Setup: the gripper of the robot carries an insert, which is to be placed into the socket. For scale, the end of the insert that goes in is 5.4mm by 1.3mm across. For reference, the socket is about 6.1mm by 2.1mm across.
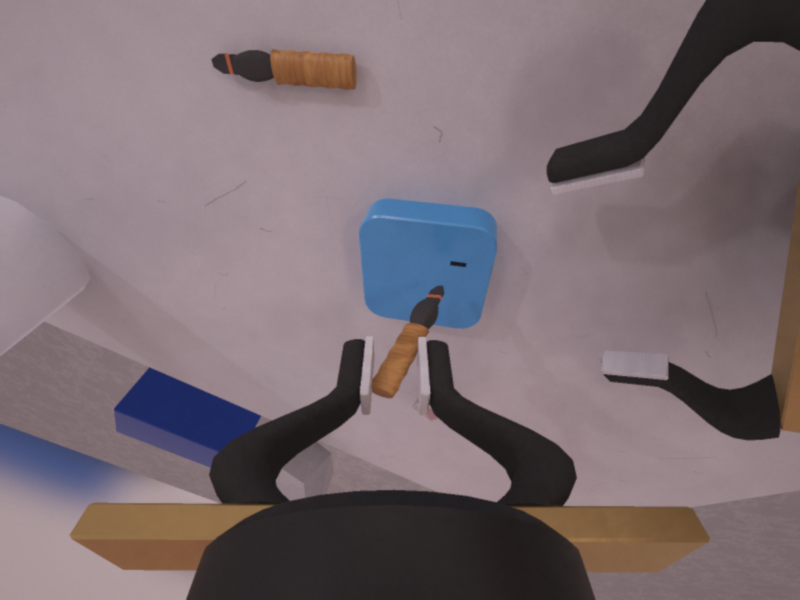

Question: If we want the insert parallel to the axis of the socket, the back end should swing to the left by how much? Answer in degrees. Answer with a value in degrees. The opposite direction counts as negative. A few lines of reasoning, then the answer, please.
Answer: Leading end at [440, 286]
30 mm back along its center line: [405, 348]
If it were straight, that would be at [430, 349]
The difference has a component of 25.0 px to the left
At about 3.17 px/mm, that's 25.0 / 3.17 = 7.9 mm
Its back end leans asin(7.9 / 30) = 15° that way, so its leading end points to the right
Final answer: -15
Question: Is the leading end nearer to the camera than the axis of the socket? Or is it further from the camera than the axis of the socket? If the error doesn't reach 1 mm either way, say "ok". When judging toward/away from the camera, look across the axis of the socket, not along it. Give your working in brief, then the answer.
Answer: Leading end at [440, 286], socket at [458, 264]
Gap along the axis ≈ 9.7 mm
Pushed straight in, it lands at [443, 269]
Its miss has a component of 7.5 px further from the camera
Scale that way ≈ 2.04 px/mm
Offset = 7.5 / 2.04 = 3.7 mm
Final answer: Further
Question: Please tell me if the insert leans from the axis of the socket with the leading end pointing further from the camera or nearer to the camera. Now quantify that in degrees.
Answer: Nearer, 6°
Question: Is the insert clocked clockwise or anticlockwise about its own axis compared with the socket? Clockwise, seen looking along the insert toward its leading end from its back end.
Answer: Anticlockwise
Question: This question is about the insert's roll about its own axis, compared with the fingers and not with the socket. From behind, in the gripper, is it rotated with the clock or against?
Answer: against
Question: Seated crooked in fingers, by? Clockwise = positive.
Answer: -23°
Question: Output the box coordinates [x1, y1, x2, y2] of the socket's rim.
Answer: [449, 261, 466, 267]
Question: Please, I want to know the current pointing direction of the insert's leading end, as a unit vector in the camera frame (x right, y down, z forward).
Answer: [0.44, -0.68, 0.59]
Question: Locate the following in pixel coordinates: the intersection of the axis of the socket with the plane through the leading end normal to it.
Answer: [456, 280]
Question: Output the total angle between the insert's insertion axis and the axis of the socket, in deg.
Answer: 16°
